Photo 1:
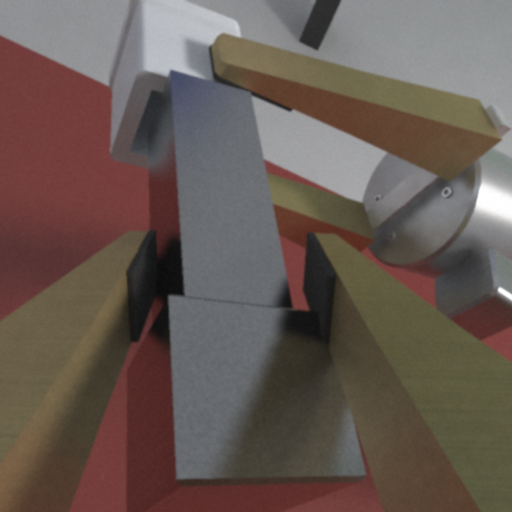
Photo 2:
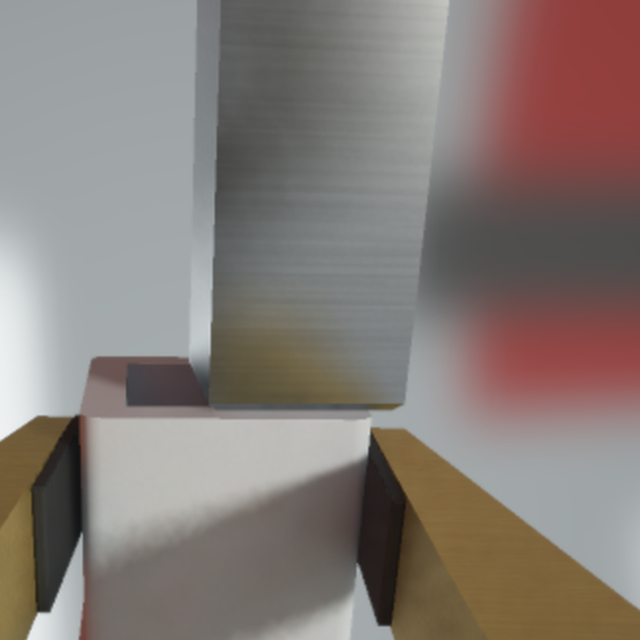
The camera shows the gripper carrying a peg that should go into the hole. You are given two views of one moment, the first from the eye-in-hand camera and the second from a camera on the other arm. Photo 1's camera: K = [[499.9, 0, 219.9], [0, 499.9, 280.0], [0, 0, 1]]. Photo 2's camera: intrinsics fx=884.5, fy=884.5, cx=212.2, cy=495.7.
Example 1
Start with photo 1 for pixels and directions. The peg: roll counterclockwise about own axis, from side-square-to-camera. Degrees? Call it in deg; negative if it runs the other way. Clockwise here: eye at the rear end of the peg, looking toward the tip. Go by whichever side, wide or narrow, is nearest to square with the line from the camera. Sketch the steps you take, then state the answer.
Across its tip, its midline runs from [161, 103] to [231, 121]
Square to the camera, that would run from [160, 116] to [233, 108]
So it's rolled about 24° clockwise
Final answer: -24
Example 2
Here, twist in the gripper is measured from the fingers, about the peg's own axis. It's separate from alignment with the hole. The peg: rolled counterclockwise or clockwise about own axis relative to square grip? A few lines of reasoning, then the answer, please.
Across its tip, its midline runs from [161, 103] to [231, 121]
Square in the fingers, that would run from [160, 115] to [233, 109]
So it's rolled about 22° clockwise
Final answer: Clockwise
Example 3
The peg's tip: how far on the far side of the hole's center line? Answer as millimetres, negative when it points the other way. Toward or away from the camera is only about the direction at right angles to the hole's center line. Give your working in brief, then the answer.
Photo 1: tip at [197, 112], hole at [177, 132]
Photo 2: tip at [287, 388], hole at [216, 383]
Let g be the gap along the axis, d the offset away from photo 1's camera, and s the offset to the right in photo 1
s ≈ 7.3 mm
In photo 1 it looks -6.3 mm out along the axis: 0.66 g + 0.75 d - 0.02 s = -6.3
In photo 2 it looks -0.4 mm out along the axis: 0.97 g - 0.11 d - 0.2 s = -0.4
Solving: g = 0.1 mm, d = -8.3 mm
Final answer: -8.3
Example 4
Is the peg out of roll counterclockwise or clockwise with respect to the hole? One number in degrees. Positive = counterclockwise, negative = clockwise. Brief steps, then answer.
Across its tip, its midline runs from [161, 103] to [231, 121]
Matched to the hole, that would run from [162, 102] to [230, 122]
So it's rolled about 2° counterclockwise
Final answer: 2
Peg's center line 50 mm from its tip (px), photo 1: [209, 227]
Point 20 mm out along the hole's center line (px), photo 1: [180, 174]
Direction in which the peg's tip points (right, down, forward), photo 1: [-0.09, -0.84, 0.53]
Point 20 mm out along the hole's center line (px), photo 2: [221, 249]
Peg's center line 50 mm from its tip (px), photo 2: [310, 17]
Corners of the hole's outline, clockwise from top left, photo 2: [127, 363], [290, 365], [323, 408], [125, 406]
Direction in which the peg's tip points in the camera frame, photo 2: [-0.03, 0.94, 0.35]
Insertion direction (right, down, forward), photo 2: [-0.03, 0.94, 0.35]
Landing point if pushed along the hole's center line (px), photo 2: [287, 389]
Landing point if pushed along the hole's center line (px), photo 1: [197, 112]
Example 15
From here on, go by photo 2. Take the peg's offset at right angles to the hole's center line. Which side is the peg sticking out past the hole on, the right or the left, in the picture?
right
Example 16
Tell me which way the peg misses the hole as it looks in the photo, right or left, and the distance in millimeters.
Right, 10.9 millimeters
